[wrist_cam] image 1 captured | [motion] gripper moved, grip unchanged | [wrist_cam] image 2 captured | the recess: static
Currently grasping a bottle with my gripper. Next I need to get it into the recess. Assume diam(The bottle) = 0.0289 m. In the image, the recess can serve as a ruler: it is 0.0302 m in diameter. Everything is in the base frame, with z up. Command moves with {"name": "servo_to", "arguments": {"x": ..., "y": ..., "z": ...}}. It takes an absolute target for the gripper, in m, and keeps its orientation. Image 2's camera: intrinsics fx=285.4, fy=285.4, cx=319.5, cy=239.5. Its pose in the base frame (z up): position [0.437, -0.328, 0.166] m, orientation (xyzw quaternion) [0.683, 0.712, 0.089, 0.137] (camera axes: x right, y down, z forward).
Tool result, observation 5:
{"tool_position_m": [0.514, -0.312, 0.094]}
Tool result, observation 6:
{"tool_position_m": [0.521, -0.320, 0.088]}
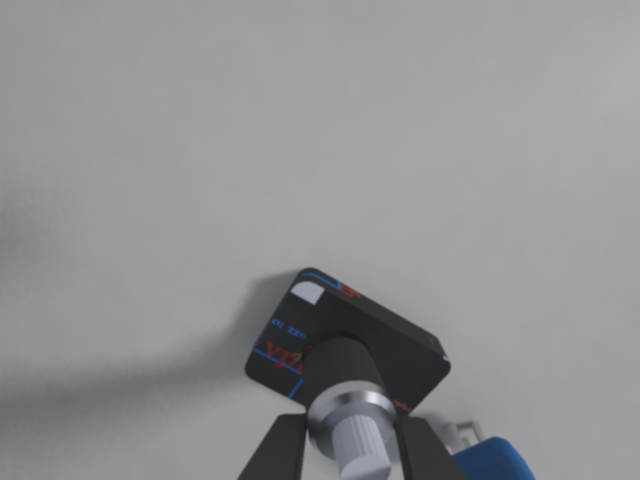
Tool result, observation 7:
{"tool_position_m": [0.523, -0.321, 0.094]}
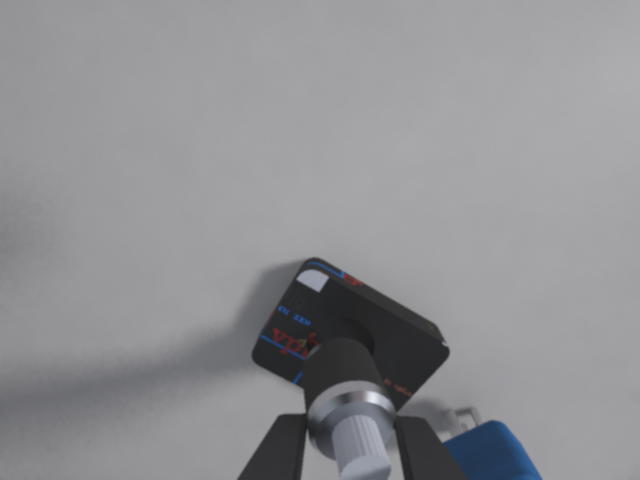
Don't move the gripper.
{"name": "servo_to", "arguments": {"x": 0.523, "y": -0.321, "z": 0.094}}
